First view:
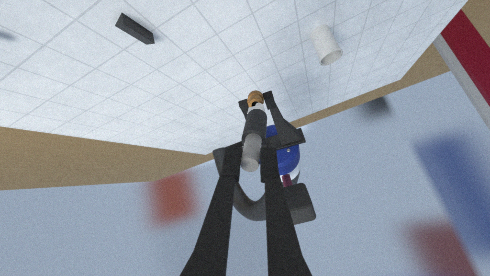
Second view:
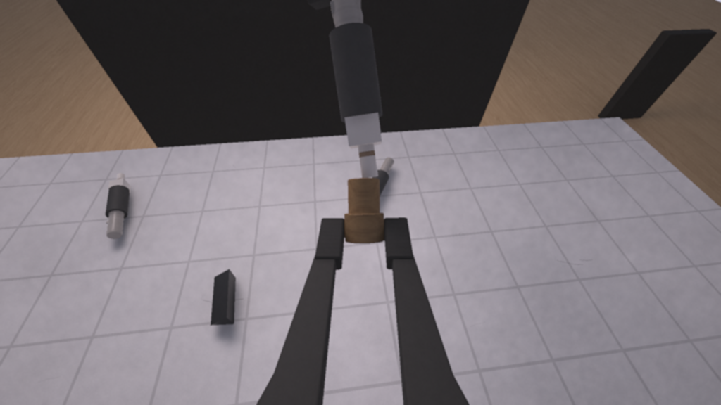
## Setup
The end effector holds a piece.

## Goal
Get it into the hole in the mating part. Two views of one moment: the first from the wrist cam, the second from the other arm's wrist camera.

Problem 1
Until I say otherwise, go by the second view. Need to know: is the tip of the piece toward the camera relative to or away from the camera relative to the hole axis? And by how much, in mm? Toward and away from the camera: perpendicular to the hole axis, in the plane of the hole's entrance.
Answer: toward, 1.3 mm
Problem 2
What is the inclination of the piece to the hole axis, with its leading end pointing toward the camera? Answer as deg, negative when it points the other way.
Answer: -6
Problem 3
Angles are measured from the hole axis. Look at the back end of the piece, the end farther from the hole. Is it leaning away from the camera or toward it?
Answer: Toward it
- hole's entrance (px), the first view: (255, 105)
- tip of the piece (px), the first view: (258, 105)
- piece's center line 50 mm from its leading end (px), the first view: (253, 137)
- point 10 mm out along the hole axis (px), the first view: (255, 108)
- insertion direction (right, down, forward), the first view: [0.05, -0.43, 0.90]
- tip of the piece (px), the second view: (370, 177)
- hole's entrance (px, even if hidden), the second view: (363, 179)
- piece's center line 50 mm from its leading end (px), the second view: (351, 42)
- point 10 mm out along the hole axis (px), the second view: (362, 153)
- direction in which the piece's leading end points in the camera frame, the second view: [0.14, 0.99, 0.10]
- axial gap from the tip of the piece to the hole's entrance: 0.6 mm
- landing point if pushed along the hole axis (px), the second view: (370, 178)
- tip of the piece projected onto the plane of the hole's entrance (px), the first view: (258, 105)
